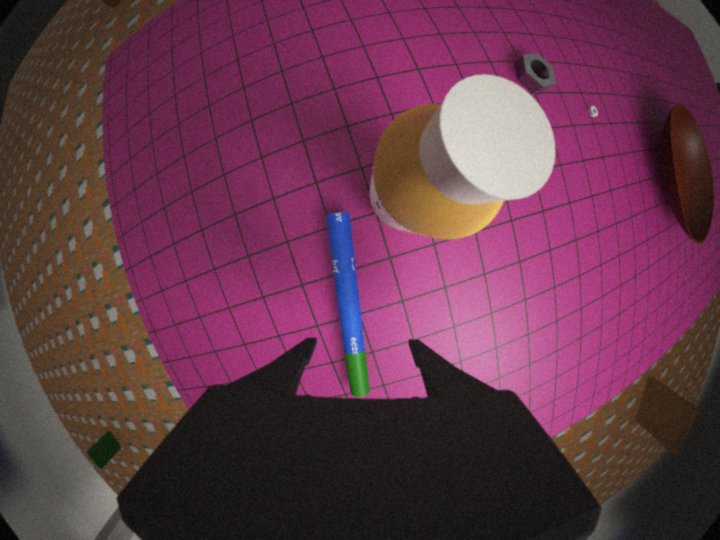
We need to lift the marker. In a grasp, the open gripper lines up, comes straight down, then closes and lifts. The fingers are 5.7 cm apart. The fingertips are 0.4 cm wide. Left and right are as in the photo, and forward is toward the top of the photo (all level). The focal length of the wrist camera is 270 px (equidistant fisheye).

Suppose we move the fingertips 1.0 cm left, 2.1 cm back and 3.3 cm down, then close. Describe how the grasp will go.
It's held firmly, and lifts cleanly.

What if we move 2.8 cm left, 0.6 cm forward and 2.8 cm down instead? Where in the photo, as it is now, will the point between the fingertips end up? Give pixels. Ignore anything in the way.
[324, 316]

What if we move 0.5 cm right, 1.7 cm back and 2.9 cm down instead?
[370, 345]

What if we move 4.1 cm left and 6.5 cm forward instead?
[291, 236]
